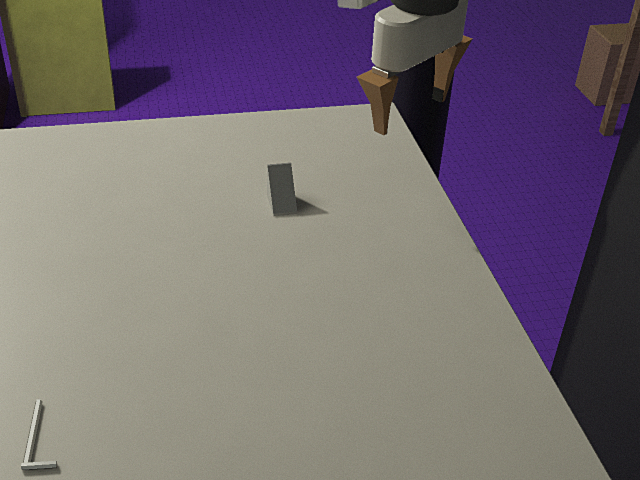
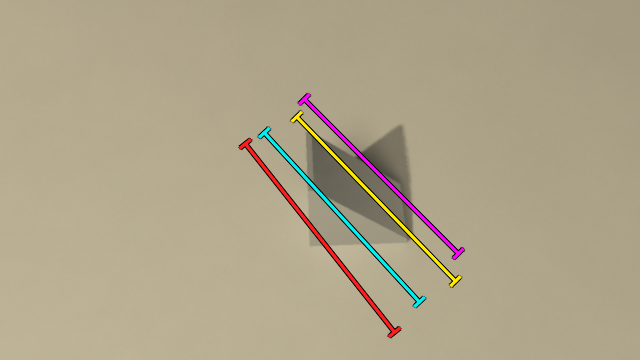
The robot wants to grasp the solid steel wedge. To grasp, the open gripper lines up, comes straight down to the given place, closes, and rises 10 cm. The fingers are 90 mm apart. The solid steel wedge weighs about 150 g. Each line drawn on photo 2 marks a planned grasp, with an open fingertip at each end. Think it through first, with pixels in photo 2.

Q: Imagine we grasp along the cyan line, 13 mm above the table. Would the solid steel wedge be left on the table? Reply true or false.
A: Open fingertips: (264, 132) and (419, 301)
Way in: clear.
The fingers overlap it by 25 mm from their tips.
Width at the pads: 32 mm
Once gripped, the pads press on it about 10° from head-on.
Weight: about 150 g
Center of mass: (343, 198), 7 mm horizontally from the middle of where it's gripped
The pads can hold that.
Answer: false
